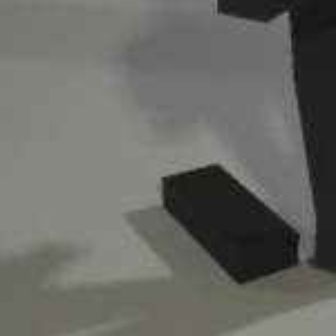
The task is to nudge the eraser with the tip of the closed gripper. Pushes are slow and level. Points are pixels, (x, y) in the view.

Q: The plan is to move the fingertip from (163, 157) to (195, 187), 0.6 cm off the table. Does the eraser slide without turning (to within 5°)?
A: Yes.
